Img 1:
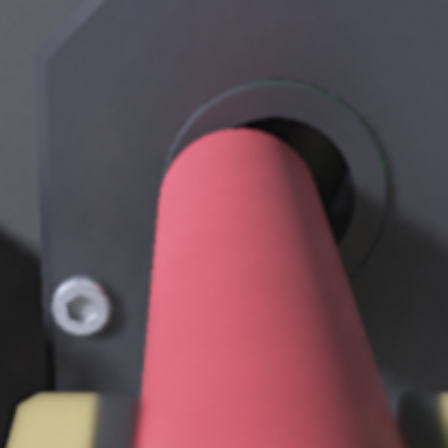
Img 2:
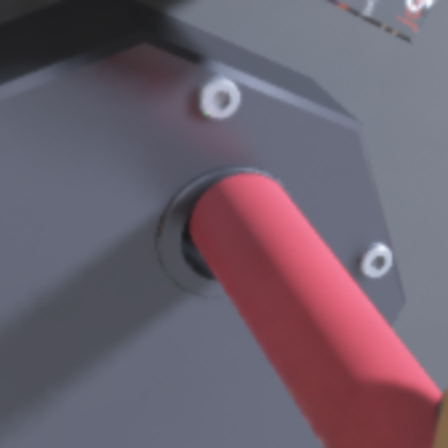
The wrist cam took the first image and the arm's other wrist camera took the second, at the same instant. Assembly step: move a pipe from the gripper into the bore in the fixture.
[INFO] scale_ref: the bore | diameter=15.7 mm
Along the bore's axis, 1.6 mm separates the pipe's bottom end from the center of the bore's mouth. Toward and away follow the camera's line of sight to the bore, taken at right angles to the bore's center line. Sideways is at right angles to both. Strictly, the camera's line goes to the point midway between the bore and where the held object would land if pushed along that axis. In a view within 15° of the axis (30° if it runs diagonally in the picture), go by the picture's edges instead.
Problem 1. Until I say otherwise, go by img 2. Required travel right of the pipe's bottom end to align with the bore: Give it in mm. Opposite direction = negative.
-2.6
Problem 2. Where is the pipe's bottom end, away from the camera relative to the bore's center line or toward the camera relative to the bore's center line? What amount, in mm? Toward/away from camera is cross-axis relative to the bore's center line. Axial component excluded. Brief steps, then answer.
Img 2: tip at [240, 219], bore at [231, 236]
Img 1: tip at [239, 208], bore at [275, 198]
Let g be the gap along the axis, d the offset away from img 2's camera, and s the offset to the right in img 2
s ≈ 2.6 mm
In img 2 it looks -1.1 mm out along the axis: 0.58 g + 0.82 d - 0.01 s = -1.1
In img 1 it looks 0.9 mm out along the axis: 0.23 g - 0.81 d - 0.54 s = 0.9
Solving: g = 1.5 mm, d = -2.4 mm
Answer: Toward, 2.4 mm
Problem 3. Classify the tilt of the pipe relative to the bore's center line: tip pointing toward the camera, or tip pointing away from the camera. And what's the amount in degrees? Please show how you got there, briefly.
Tip at [240, 219]
50 mm back along its center line: [385, 426]
If it were straight, that would be at [394, 412]
The difference has a component of 6.2 px away from the camera
At about 5.64 px/mm, that's 6.2 / 5.64 = 1.1 mm
Its tail end leans asin(1.1 / 50) = 1° that way, so its tip points toward the camera
Answer: Toward, 1°
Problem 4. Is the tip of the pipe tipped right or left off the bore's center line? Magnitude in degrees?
Right, 2°
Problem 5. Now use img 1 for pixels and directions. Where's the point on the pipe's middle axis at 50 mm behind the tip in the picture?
[261, 393]
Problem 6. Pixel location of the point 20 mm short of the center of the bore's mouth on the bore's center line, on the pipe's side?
[276, 253]
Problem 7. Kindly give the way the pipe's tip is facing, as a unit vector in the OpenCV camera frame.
[-0.05, -0.41, 0.91]
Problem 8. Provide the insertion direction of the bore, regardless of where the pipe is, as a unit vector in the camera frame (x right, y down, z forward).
[0.00, -0.41, 0.91]
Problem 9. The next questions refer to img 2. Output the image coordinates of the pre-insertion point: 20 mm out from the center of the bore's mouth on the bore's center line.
[282, 303]
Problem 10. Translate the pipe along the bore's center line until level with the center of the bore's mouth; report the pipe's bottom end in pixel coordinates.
[236, 215]
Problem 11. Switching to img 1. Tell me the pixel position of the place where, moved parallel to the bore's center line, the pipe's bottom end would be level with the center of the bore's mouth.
[239, 205]
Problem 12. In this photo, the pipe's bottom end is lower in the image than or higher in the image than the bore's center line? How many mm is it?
Lower, 0.7 mm
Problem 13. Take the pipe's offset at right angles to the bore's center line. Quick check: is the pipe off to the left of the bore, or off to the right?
It's off to the left.
